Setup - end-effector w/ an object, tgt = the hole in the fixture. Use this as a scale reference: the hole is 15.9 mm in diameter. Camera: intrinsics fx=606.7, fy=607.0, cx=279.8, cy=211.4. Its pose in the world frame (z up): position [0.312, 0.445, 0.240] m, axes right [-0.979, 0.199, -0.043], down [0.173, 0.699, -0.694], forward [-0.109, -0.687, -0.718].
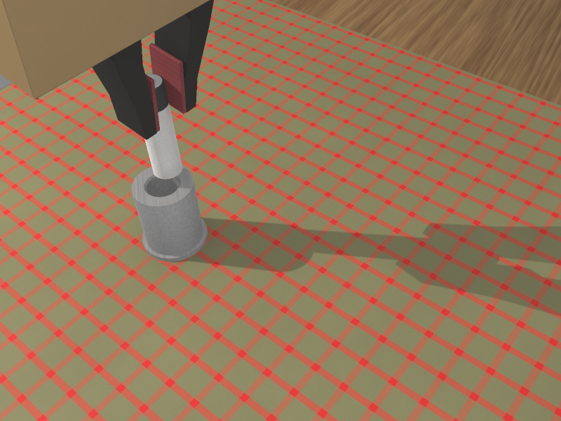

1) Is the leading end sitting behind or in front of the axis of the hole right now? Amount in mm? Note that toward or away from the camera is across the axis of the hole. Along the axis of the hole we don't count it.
behind, 4.3 mm

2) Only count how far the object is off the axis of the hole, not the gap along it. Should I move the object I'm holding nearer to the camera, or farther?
I should move it nearer.

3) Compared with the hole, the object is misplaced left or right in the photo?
Right

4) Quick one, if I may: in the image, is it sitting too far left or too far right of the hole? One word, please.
right

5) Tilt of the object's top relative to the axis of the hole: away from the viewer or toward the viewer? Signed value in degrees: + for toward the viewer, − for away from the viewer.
-2

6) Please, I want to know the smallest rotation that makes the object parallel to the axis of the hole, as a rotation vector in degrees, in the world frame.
[-2, 0, 0]

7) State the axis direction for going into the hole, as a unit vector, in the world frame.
[0.00, 0.00, -1.00]

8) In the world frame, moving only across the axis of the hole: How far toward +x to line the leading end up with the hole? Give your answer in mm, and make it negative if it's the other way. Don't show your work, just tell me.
3.9

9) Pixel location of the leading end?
[168, 170]

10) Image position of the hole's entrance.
[162, 184]

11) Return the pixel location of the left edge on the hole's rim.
[146, 187]

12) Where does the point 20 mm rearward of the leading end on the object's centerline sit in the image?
[160, 137]

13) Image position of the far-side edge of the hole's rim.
[159, 173]

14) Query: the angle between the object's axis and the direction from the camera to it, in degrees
51°

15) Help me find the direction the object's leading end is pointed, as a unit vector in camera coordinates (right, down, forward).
[0.05, 0.71, 0.70]

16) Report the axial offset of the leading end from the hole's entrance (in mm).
4.4 mm

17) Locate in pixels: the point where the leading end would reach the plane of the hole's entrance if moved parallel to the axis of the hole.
[169, 176]
